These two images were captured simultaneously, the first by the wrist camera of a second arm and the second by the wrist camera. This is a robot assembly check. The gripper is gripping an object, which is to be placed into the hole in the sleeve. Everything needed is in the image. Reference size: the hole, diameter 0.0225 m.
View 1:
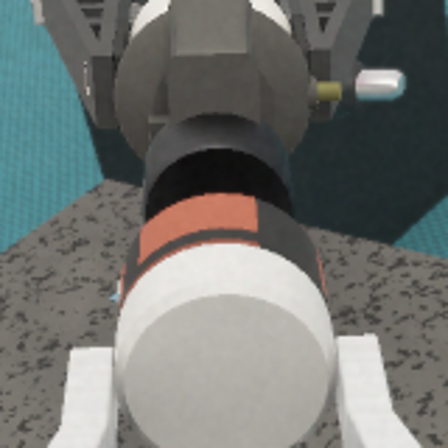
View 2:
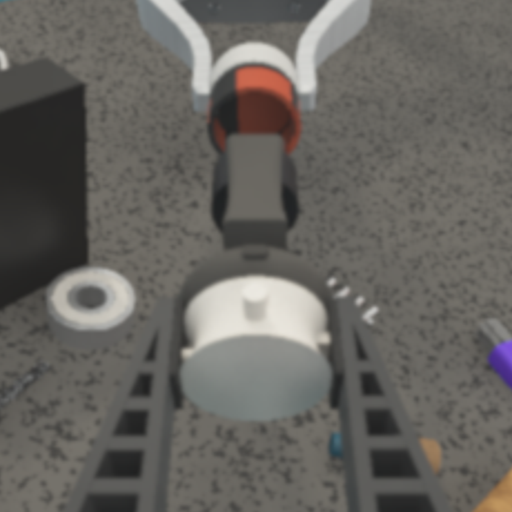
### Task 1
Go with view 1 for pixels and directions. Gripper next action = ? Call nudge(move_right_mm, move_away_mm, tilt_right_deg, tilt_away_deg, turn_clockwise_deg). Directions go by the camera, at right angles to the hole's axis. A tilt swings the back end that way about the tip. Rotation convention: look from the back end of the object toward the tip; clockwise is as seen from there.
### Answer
nudge(0.1, 0.2, 0, 0, 0)
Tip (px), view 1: [219, 215]
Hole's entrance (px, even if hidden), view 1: [222, 284]
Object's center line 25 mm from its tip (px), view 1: [216, 145]
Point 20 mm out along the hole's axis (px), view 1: [219, 217]
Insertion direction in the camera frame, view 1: [0.10, 0.48, -0.87]
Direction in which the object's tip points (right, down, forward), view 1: [0.10, 0.47, -0.87]
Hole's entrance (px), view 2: [254, 129]
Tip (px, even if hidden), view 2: [254, 174]
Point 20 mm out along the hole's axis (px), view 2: [254, 174]
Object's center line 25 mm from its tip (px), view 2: [255, 241]
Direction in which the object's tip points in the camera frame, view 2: [0.01, -0.78, 0.63]
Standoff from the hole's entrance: 20.2 mm
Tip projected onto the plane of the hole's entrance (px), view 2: [254, 129]
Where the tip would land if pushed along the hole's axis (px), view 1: [221, 283]
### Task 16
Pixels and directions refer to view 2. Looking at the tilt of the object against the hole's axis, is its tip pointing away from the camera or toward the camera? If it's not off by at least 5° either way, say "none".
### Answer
none
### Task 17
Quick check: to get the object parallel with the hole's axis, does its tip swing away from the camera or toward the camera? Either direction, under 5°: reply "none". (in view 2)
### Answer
none
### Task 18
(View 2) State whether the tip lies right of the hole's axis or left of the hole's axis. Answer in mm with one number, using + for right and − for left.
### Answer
+0.1
